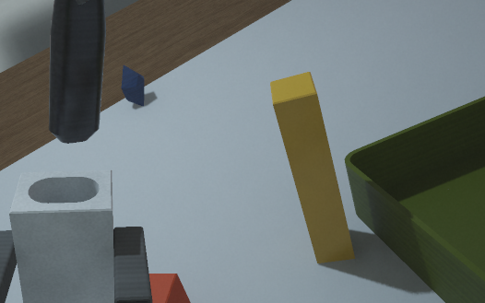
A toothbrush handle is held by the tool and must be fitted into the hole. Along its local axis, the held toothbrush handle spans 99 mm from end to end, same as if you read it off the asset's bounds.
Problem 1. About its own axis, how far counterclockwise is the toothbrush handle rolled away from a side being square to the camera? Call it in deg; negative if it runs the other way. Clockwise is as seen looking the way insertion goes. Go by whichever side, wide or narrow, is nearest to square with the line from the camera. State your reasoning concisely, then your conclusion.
Across its leading end, its midline runs from [59, 140] to [87, 136]
Square to the camera, that would run from [58, 137] to [88, 138]
So it's rolled about 21° counterclockwise
Answer: +21
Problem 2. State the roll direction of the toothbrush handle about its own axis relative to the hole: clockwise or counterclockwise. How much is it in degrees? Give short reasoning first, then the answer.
Across its leading end, its midline runs from [59, 140] to [87, 136]
Matched to the hole, that would run from [58, 137] to [88, 139]
So it's rolled about 24° counterclockwise
Answer: 24° counterclockwise
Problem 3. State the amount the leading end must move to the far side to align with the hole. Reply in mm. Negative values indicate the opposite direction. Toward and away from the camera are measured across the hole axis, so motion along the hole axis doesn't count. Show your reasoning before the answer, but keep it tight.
Leading end at [73, 138], hole at [63, 189]
Gap along the axis ≈ 0.6 mm
Pushed straight in, it lands at [73, 139]
Its miss has a component of 48.1 px to the far side
Scale that way ≈ 1.69 px/mm
Offset = 48.1 / 1.69 = 28.5 mm
Answer: -28.5
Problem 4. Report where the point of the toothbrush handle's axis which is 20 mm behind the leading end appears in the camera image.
[76, 81]
